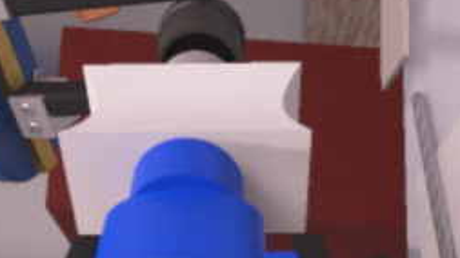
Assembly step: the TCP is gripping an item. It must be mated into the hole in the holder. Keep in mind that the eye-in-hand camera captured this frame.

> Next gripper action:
It's lined up and straight, so push it straight in.

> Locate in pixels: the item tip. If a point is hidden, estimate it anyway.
[197, 85]

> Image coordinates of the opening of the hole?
[198, 69]

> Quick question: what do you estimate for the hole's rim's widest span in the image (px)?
76 px

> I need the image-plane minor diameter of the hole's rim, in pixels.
70 px

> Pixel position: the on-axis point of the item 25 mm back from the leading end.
[193, 128]

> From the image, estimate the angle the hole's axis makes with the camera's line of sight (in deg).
26°

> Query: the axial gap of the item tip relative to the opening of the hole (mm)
10.2 mm

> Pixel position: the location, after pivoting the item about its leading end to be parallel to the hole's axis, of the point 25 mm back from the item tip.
[193, 128]

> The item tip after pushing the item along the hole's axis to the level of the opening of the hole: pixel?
[198, 70]

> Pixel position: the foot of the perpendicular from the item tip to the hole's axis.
[197, 84]
